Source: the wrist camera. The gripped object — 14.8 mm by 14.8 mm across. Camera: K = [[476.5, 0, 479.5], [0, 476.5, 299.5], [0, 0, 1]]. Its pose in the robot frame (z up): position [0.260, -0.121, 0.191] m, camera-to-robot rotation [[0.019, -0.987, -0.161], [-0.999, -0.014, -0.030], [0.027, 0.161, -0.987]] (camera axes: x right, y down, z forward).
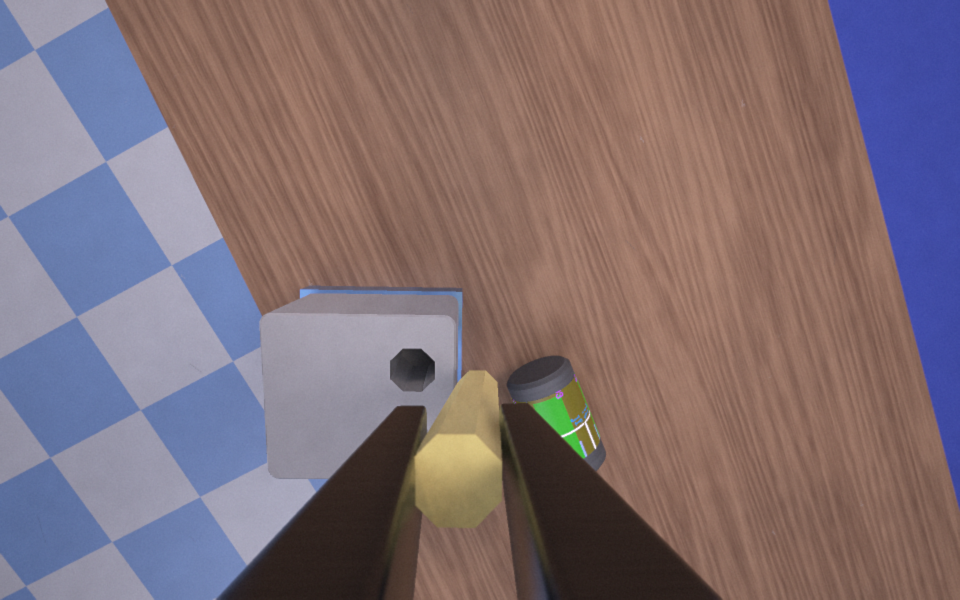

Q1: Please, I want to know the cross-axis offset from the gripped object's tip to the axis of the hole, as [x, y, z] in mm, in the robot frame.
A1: [6.1, 24.8, 0.0]

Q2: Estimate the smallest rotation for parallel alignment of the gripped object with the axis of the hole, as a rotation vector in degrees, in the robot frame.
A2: [3, -12, 0]

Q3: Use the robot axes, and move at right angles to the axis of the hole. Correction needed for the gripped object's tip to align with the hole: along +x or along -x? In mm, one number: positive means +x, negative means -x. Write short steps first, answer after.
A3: Move right ≈ -25.4 mm, along [-0.13, -0.99, 0.00]
Move to the far side ≈ -3.0 mm, along [-0.99, 0.13, 0.00]
x: -25.4 × -0.13 + -3.0 × -0.99 = 6.3 mm
So: 6.3

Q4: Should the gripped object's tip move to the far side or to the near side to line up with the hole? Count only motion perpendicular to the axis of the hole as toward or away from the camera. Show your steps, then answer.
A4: Tip at (477, 390), hole at (412, 370)
Gap along the axis ≈ 4.4 mm
Pushed straight in, it lands at (477, 386)
Its miss has a component of 7.4 px to the far side
Scale that way ≈ 2.52 px/mm
Offset = 7.4 / 2.52 = 2.9 mm
So: Near side

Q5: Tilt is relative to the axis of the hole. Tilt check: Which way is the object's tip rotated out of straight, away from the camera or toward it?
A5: The tip is rotated 11° away from the camera.

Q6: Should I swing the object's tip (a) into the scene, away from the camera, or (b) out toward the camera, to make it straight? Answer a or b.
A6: b

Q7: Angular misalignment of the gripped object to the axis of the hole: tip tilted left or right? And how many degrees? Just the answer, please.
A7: 5 deg right

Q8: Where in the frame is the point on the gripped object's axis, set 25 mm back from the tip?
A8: (475, 401)

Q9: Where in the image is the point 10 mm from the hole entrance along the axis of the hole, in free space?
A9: (409, 378)

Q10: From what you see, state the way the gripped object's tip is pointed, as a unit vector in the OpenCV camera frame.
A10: [0.03, 0.05, 1.00]
